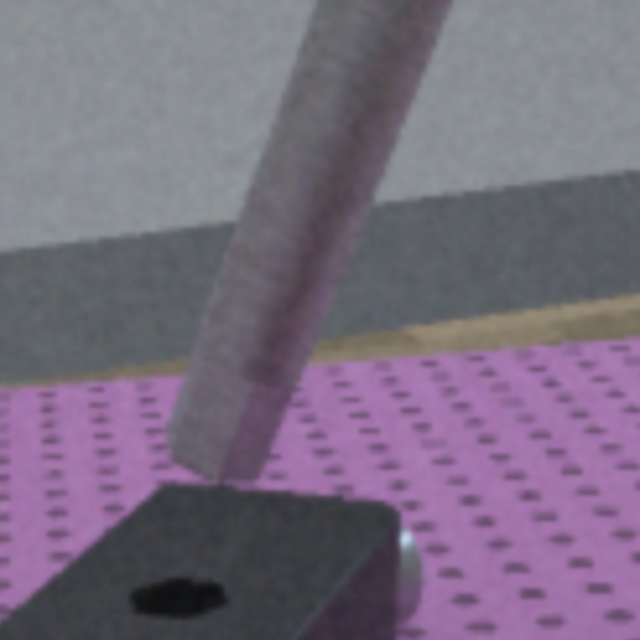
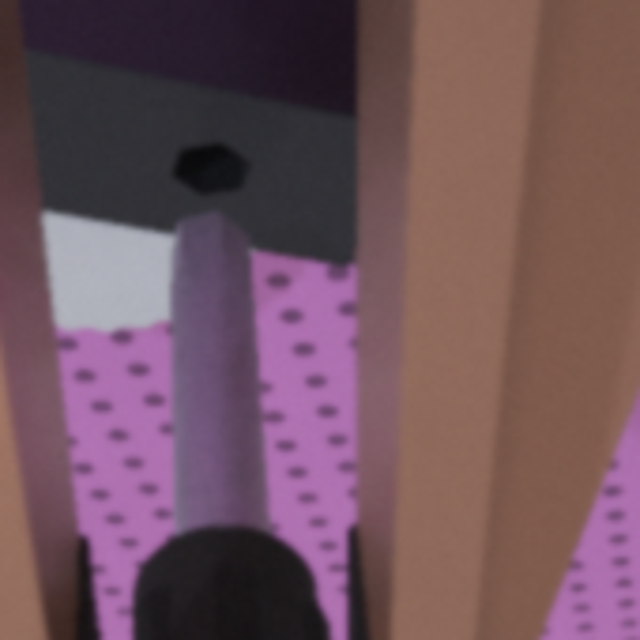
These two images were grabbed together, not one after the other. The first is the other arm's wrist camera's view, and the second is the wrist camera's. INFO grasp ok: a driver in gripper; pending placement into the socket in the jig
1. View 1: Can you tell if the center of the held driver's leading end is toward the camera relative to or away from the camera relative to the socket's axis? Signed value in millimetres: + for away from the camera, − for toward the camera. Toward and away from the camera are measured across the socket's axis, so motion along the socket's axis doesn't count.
-1
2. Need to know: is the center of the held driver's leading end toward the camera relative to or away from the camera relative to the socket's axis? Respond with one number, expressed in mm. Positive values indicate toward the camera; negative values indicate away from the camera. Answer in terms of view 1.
1
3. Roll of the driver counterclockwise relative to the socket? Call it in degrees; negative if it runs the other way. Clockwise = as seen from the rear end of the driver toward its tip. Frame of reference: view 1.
-2
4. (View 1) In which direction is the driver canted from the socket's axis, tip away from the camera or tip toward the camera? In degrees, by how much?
6 degrees away
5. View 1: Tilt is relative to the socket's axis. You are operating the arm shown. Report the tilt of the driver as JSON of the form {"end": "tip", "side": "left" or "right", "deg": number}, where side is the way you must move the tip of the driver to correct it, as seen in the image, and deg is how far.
{"end": "tip", "side": "right", "deg": 21}
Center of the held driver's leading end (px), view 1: x=209, y=461
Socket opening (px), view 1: x=178, y=598
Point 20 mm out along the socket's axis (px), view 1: x=168, y=388
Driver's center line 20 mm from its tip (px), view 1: x=290, y=249
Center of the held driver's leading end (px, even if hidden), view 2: x=210, y=243
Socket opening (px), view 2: x=211, y=169
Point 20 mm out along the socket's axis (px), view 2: x=210, y=308
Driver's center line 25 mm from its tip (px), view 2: x=215, y=366
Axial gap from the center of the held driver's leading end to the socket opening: 13 mm
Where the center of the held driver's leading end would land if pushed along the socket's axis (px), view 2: x=210, y=150
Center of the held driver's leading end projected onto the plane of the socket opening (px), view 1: x=214, y=598
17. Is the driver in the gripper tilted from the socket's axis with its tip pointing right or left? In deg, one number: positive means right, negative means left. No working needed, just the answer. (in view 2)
-2
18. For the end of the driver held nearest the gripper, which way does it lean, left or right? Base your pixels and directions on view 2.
right
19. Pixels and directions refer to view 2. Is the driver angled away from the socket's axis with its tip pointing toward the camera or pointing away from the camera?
Away
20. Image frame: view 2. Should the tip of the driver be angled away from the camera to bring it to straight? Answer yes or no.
no
